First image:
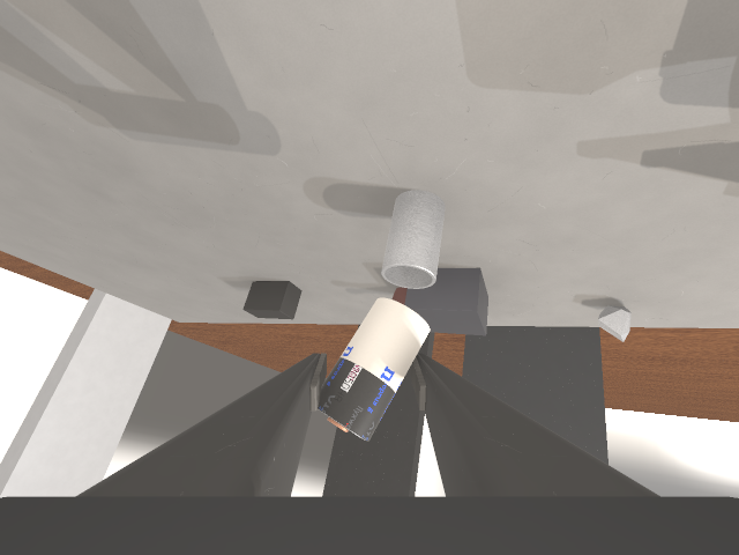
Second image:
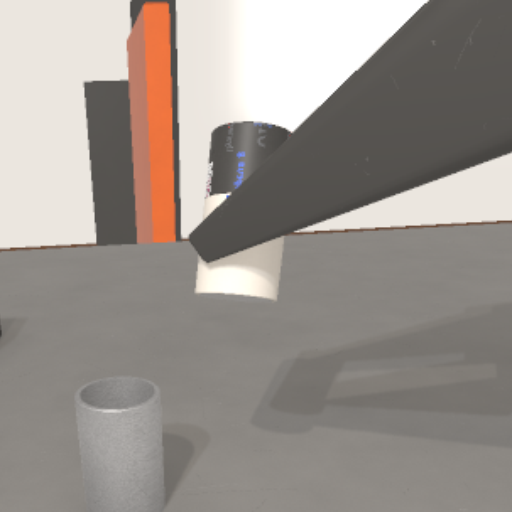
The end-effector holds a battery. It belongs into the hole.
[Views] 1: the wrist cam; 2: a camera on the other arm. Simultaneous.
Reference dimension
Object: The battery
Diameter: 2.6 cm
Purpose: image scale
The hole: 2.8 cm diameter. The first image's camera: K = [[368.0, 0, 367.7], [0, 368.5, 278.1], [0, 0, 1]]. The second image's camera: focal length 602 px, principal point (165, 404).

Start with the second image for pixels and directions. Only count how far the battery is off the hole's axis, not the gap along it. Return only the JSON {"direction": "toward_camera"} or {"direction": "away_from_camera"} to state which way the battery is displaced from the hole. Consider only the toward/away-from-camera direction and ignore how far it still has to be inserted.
{"direction": "toward_camera"}
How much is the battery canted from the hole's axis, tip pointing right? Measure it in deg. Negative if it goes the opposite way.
-7.6
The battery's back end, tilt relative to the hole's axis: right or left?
Right
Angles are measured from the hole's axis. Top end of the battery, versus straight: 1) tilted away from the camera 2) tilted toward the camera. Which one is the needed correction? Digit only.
2
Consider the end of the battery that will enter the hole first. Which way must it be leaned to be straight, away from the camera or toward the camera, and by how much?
Away from the camera, 18.9°
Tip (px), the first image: (402, 315)
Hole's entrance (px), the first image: (408, 277)
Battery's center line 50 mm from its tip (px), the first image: (338, 423)
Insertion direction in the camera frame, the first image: [0.19, -0.90, 0.40]
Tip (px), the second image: (235, 298)
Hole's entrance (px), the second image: (117, 392)
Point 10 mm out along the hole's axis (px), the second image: (115, 367)
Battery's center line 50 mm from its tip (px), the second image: (253, 136)
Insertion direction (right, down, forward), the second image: [0.03, 0.91, 0.42]
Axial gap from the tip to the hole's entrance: 38.9 mm
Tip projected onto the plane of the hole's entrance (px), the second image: (233, 408)
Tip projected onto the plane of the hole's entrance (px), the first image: (415, 237)
